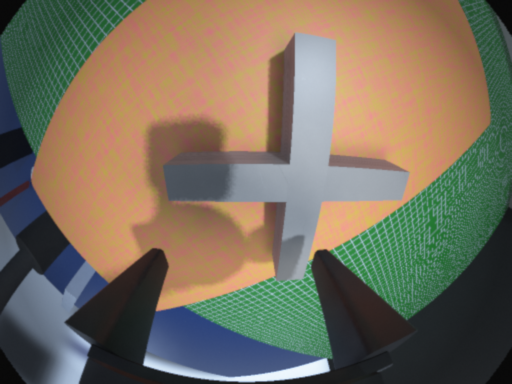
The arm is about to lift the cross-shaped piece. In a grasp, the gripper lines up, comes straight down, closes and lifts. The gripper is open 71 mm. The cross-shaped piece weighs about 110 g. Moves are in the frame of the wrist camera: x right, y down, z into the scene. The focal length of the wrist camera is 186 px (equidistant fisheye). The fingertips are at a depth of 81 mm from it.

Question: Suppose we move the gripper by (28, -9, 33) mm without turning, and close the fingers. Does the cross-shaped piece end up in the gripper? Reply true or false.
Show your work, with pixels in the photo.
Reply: Open fingertips: (230, 229) and (337, 226)
Their height above the table: 11 mm
Way in: clear.
The fingers overlap it by 15 mm from their tips.
Width at the pads: 18 mm
Once gripped, the pads press on it head-on.
Weight: about 110 g
Center of mass: (300, 174), 37 mm horizontally from the middle of where it's gripped
The pads can hold that.
Answer: true

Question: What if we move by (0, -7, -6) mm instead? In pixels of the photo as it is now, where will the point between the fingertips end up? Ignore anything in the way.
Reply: (236, 251)

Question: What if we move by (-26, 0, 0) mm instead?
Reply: (185, 259)

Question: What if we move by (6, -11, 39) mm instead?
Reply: (251, 224)

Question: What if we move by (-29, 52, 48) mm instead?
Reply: (209, 297)
